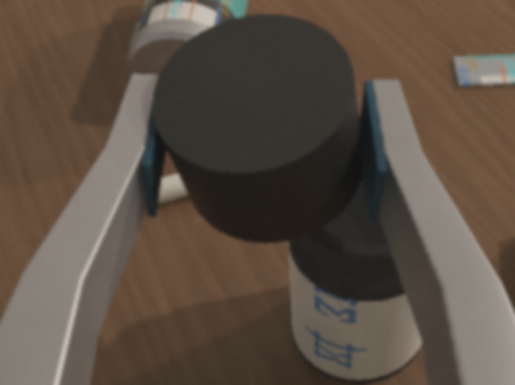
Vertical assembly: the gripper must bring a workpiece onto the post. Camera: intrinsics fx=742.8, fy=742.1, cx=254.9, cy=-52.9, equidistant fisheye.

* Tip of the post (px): (370,195)
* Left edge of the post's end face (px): (297,196)
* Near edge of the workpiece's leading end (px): (270,243)
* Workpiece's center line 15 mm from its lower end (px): (263,128)
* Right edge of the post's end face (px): (442,193)
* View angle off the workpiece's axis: 35°
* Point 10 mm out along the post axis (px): (372,169)
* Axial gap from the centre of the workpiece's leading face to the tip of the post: 12.0 mm
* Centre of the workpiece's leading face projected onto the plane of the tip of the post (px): (276,195)
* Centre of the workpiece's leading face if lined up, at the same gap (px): (372,164)
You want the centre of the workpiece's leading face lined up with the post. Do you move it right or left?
Right
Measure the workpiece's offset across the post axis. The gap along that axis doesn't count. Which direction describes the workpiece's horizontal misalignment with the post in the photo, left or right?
Left
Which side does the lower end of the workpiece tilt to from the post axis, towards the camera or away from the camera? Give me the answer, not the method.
Away
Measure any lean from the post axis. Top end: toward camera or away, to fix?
away
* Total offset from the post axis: 23.4 mm
